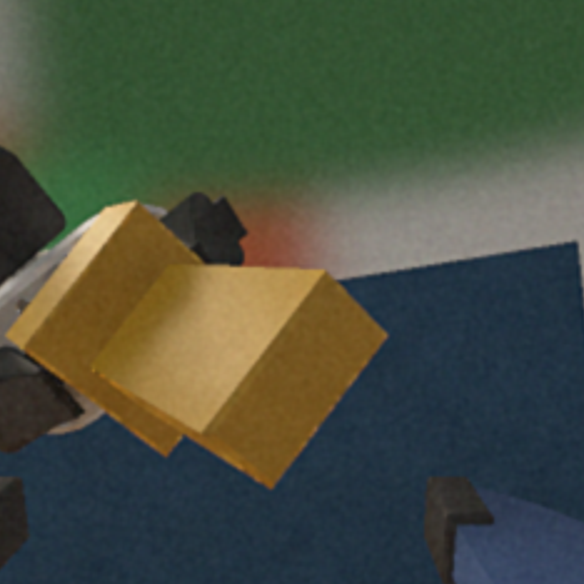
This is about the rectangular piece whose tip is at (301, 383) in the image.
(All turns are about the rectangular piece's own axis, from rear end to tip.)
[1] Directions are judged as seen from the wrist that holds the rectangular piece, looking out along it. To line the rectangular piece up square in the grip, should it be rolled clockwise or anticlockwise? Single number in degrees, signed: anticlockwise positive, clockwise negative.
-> 12.5
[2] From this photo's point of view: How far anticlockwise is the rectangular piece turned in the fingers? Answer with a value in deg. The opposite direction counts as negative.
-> 12.5
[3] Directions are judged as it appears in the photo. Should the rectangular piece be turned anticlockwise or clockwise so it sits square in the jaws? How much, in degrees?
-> Clockwise, 12.5 degrees
